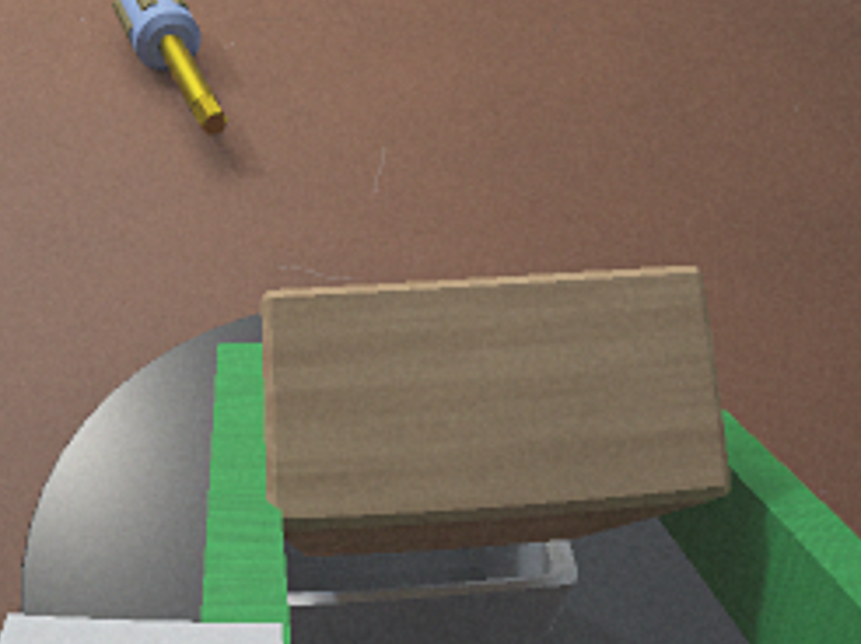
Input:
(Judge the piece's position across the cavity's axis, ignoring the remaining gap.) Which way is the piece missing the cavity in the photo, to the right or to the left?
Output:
It's missing it to the right.
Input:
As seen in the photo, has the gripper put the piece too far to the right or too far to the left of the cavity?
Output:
It has put it too far to the right.
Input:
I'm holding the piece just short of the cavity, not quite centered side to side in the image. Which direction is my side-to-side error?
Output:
Rightward.
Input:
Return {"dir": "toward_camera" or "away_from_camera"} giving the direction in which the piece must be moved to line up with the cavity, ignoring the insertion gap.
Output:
{"dir": "toward_camera"}
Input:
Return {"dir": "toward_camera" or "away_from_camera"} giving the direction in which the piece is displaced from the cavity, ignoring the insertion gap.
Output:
{"dir": "away_from_camera"}
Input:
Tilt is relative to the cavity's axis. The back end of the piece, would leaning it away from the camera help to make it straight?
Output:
Yes
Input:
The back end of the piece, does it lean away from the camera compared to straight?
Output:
No
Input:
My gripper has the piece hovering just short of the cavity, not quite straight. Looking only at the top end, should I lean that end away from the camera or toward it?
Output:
Away from the camera.
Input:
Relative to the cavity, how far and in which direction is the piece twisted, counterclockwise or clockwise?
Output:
It's twisted 2.9° clockwise.
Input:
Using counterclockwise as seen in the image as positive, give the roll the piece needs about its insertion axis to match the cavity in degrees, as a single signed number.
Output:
2.9
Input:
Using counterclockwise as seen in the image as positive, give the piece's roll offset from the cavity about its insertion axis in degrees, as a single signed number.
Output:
-2.9
